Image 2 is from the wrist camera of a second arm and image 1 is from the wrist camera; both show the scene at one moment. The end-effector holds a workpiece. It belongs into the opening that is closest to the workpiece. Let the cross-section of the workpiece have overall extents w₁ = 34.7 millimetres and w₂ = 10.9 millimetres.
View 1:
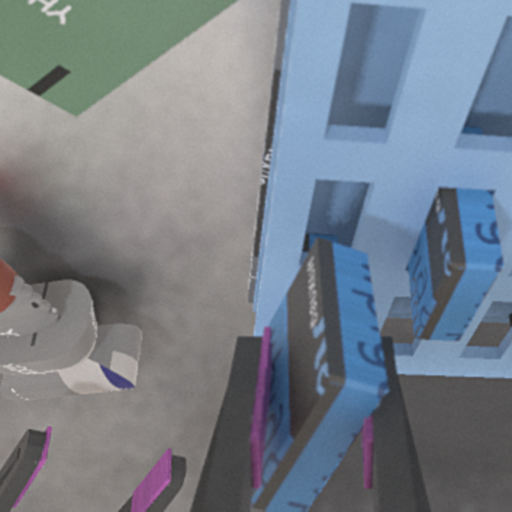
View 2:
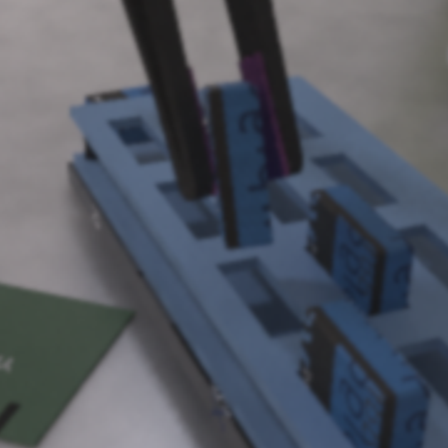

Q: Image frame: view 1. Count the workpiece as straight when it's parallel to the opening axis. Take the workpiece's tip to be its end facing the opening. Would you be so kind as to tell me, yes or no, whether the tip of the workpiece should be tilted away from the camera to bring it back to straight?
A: No
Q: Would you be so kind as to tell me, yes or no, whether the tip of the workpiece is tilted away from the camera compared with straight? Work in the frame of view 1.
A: Yes
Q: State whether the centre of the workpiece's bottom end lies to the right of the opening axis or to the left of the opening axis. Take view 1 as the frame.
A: left
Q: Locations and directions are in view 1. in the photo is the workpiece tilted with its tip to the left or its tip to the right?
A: left
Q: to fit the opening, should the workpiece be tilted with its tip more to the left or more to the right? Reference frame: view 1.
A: right
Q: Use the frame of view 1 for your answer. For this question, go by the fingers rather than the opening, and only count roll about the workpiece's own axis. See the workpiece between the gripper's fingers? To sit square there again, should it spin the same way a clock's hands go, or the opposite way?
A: It should spin the opposite way to a clock's hands, by 25°.
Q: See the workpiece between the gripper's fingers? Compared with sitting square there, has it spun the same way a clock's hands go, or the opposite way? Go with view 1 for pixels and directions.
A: It has spun the same way as a clock's hands, by 25°.
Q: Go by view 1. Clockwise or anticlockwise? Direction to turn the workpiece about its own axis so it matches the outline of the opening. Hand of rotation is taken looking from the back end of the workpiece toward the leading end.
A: anticlockwise
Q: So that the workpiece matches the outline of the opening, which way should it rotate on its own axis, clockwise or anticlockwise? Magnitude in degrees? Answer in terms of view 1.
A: 18° anticlockwise
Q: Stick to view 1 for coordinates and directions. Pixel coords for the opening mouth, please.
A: [334, 227]
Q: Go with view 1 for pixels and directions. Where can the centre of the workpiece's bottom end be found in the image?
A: [306, 304]
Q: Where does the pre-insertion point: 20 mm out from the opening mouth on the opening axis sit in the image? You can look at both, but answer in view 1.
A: [335, 311]
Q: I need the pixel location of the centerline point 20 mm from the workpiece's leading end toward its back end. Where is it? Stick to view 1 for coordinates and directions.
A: [310, 380]
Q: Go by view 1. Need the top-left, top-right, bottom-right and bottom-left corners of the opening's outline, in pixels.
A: [315, 179], [375, 182], [349, 268], [298, 265]
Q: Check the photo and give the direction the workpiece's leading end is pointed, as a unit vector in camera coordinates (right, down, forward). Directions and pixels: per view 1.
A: [-0.06, -0.48, 0.87]
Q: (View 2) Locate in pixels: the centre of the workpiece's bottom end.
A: [244, 235]
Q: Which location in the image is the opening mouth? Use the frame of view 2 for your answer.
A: [264, 295]
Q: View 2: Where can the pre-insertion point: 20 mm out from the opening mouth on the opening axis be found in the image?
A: [267, 225]
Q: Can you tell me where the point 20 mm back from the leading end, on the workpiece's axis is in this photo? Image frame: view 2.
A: [235, 152]
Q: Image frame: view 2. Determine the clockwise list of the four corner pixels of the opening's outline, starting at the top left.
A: [214, 264], [257, 256], [318, 328], [271, 339]
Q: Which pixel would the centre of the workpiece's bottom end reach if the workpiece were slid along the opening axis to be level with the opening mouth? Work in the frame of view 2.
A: [242, 300]
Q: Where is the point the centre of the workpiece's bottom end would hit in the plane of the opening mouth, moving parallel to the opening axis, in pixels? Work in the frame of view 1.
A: [307, 226]
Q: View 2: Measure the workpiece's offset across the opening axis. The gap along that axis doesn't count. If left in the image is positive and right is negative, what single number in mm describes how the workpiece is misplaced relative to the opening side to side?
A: +5.3 mm
